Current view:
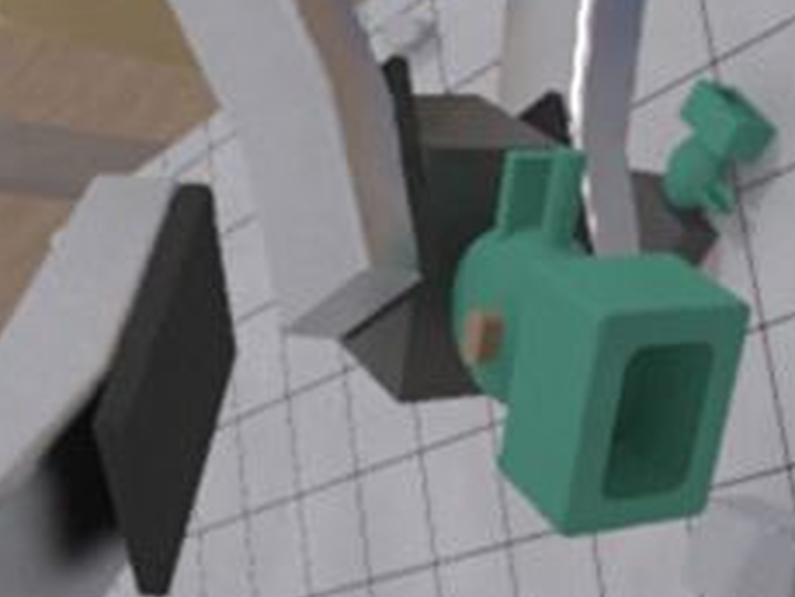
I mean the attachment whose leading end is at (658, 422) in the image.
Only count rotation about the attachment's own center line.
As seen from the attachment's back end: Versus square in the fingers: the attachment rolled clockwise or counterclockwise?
Clockwise
